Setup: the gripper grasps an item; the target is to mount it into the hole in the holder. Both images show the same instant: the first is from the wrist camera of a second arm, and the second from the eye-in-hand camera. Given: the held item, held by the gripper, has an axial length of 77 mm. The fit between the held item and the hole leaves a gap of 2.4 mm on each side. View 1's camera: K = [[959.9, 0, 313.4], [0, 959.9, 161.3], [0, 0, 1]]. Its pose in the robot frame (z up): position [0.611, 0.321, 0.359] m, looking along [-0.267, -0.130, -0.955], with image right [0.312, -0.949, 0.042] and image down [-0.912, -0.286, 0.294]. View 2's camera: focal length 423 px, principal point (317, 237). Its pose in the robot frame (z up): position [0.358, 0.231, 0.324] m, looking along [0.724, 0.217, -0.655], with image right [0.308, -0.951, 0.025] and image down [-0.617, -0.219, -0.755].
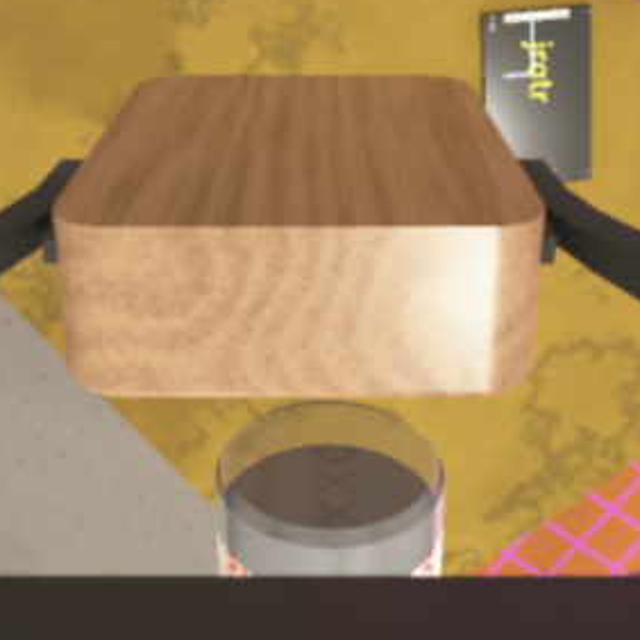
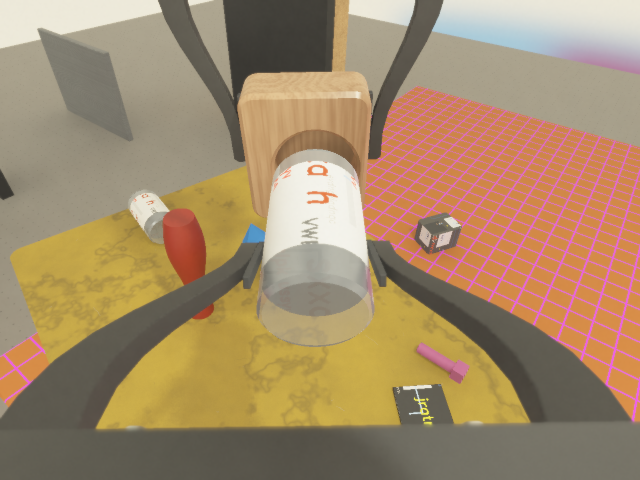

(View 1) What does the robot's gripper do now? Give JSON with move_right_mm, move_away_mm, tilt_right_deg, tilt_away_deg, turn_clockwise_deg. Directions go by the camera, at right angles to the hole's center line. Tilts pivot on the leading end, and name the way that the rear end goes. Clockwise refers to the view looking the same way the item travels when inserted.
{"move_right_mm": -0.4, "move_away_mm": 13.0, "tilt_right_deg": 0, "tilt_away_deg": 0, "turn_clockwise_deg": 0}
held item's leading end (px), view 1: (330, 458)
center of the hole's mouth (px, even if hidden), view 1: (329, 268)
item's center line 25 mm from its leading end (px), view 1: (329, 571)
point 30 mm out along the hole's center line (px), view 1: (328, 411)
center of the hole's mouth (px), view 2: (315, 170)
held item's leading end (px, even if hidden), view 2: (315, 184)
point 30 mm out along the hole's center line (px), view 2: (315, 204)
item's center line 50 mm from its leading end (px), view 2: (315, 260)
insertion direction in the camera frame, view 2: [-0.01, -0.68, 0.73]
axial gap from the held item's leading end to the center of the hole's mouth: 31.1 mm
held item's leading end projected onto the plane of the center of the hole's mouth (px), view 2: (315, 149)
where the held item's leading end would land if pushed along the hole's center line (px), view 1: (331, 302)
